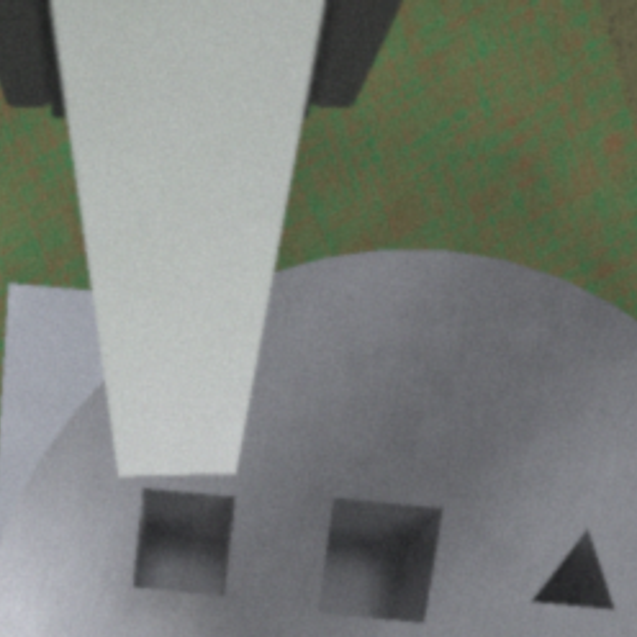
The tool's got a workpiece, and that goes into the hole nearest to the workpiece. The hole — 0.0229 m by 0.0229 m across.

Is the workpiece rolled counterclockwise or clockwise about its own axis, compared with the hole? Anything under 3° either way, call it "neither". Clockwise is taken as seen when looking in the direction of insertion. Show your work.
Across its leading end, its midline runs from (124, 415) to (230, 412)
Matched to the hole, that would run from (124, 409) to (229, 418)
So it's rolled about 6° counterclockwise
Final answer: Counterclockwise

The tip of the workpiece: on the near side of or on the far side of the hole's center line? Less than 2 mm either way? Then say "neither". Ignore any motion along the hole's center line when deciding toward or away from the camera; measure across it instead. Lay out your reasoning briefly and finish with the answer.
Leading end at (177, 414), hole at (183, 542)
Gap along the axis ≈ 35.6 mm
Pushed straight in, it lands at (175, 506)
Its miss has a component of 35.6 px to the far side
Scale that way ≈ 4.4 px/mm
Offset = 35.6 / 4.4 = 8.1 mm
Final answer: Far side

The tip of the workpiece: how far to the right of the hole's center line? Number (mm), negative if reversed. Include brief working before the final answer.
Leading end at (177, 414), hole at (183, 542)
Gap along the axis ≈ 35.6 mm
Pushed straight in, it lands at (175, 506)
Its miss has a component of 9.7 px left
Scale that way ≈ 4.08 px/mm
Offset = 9.7 / 4.08 = 2.4 mm
Final answer: -2.4
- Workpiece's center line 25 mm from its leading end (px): (179, 308)
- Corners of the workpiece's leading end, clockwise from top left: (124, 356), (231, 353), (229, 470), (124, 472)
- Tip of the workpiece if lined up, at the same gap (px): (187, 460)
